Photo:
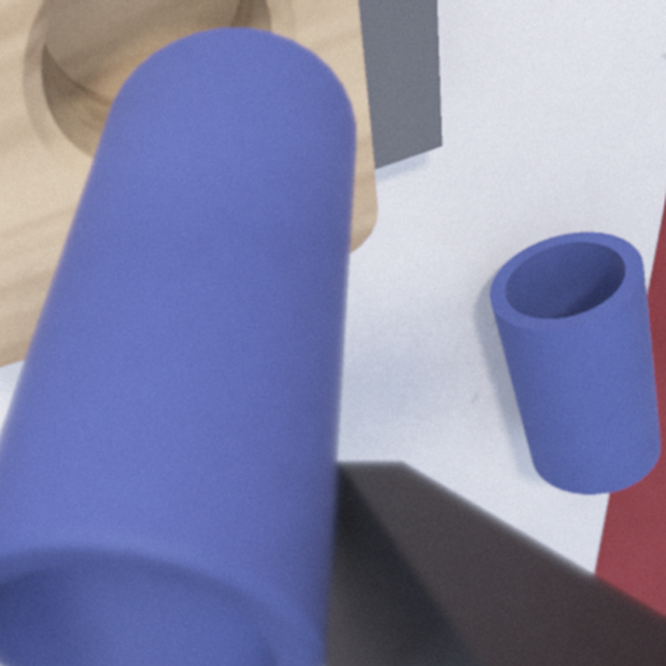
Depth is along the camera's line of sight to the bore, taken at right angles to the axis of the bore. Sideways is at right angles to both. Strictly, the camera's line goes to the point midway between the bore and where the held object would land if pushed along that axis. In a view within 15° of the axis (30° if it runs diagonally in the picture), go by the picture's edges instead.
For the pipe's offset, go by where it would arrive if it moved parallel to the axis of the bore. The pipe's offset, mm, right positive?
4.1 mm
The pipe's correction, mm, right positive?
-4.1 mm
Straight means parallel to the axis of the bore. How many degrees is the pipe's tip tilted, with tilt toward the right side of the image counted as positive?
16°
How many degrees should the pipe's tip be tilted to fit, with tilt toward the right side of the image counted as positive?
-16°
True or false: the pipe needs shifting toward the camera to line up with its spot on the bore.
True
